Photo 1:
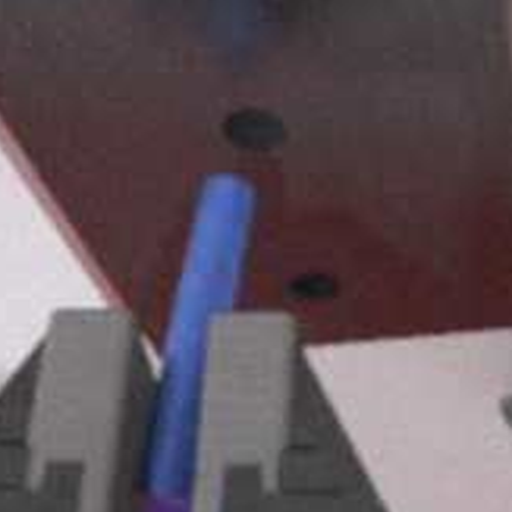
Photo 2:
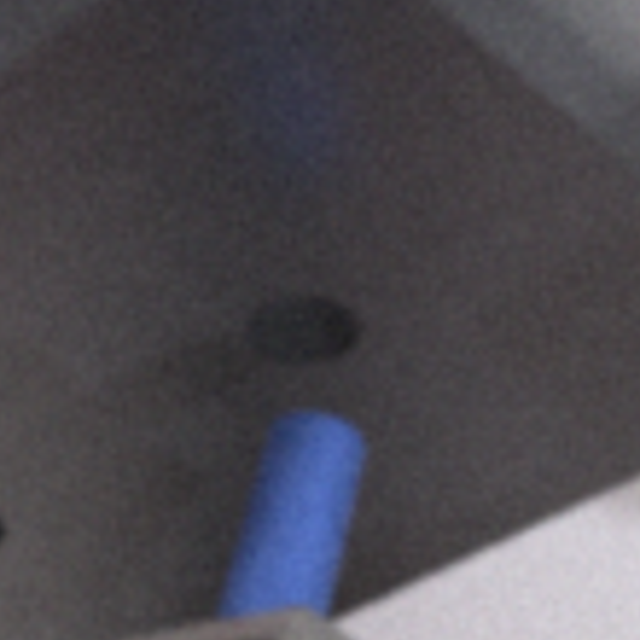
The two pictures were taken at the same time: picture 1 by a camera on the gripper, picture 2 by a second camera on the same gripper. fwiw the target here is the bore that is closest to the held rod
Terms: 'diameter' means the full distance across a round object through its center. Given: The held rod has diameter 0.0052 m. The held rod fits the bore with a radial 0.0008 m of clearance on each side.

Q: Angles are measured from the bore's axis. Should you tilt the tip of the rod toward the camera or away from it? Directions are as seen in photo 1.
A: away

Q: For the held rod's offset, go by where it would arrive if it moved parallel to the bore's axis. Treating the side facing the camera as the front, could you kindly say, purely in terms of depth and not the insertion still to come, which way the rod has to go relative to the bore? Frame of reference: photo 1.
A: Toward the back

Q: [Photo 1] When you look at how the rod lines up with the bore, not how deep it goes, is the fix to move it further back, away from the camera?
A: Yes

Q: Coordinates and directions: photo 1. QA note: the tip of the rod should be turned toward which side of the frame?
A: Left

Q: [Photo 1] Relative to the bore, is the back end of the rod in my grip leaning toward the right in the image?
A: No

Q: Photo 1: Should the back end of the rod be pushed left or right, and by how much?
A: Right, 6°

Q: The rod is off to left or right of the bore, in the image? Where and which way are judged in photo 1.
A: Left

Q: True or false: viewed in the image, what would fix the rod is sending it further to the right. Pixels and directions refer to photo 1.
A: True
